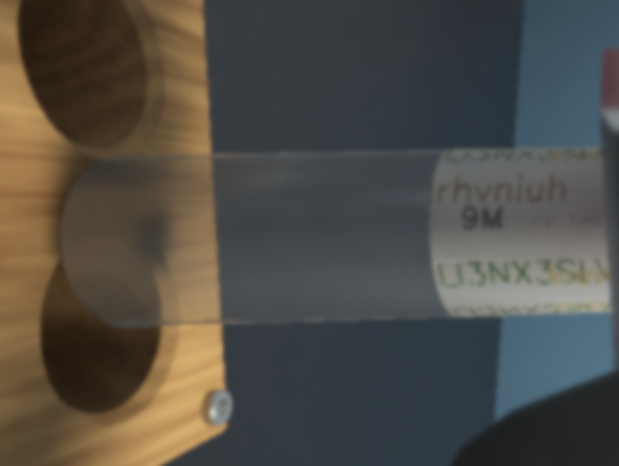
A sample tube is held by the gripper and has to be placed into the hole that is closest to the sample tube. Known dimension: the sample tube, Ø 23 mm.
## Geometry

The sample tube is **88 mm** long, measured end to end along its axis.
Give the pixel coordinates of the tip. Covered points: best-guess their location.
(122, 241)
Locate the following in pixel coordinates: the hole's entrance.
(118, 323)
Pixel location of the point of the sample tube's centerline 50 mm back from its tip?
(499, 232)
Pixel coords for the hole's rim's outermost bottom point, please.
(119, 411)
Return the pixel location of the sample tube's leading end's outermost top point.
(121, 165)
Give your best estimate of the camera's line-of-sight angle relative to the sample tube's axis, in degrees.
55°
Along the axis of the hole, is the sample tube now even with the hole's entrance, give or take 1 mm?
Yes
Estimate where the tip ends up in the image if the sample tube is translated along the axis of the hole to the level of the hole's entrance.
(117, 241)
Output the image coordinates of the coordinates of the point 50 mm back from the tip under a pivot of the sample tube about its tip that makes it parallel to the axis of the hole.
(503, 235)
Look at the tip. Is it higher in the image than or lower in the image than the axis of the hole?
Higher
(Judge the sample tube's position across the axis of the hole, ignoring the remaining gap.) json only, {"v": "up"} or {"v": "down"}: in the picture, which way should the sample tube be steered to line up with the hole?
{"v": "down"}
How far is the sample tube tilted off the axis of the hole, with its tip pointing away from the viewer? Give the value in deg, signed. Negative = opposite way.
3
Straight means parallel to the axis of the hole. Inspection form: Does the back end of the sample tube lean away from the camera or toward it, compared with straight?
The back end leans 3° toward the camera.
